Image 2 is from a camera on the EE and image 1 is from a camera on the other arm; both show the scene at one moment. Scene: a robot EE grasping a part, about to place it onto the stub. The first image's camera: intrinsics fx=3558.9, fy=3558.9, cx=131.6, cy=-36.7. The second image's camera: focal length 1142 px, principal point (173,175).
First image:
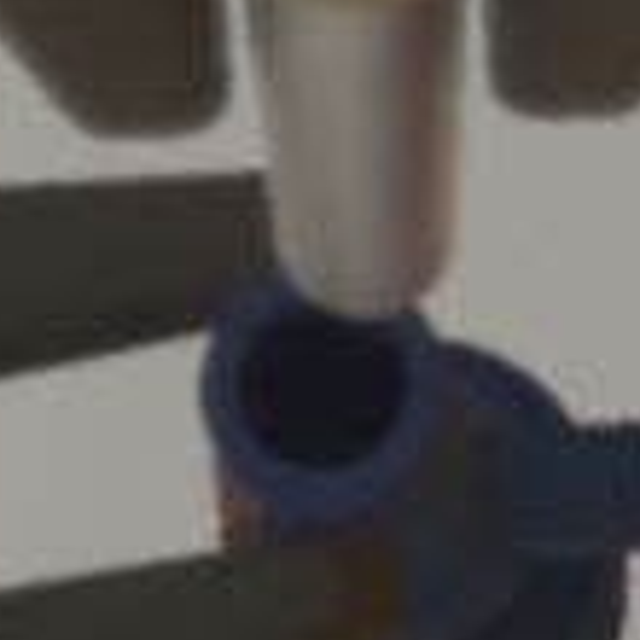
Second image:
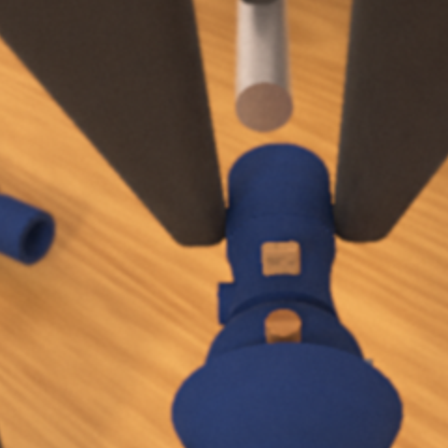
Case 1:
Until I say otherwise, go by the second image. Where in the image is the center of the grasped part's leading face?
(278,180)
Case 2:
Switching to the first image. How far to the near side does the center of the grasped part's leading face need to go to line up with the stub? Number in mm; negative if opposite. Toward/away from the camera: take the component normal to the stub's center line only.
-1.5
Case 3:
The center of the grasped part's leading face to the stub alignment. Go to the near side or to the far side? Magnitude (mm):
1.5 mm to the far side
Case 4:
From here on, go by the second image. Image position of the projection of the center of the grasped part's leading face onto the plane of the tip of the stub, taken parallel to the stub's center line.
(275,91)
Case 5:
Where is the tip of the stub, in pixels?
(264,107)
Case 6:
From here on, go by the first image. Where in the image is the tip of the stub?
(366,227)
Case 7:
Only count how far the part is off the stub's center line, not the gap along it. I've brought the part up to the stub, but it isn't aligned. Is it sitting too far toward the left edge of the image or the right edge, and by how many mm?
The left edge, 2.6 mm
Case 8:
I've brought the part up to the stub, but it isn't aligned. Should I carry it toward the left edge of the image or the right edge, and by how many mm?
The right edge, 2.6 mm
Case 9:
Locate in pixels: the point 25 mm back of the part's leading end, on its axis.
(390,491)
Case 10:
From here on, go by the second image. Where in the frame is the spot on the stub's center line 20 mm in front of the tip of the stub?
(265,193)
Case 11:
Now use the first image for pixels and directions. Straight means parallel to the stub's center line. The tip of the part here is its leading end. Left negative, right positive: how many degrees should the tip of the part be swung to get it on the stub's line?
7°
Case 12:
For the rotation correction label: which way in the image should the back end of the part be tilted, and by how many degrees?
Left, 7°
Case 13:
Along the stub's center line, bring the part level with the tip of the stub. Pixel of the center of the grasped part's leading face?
(308,265)
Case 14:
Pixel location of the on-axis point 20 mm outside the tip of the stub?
(372,345)
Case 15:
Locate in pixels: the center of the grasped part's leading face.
(321,384)
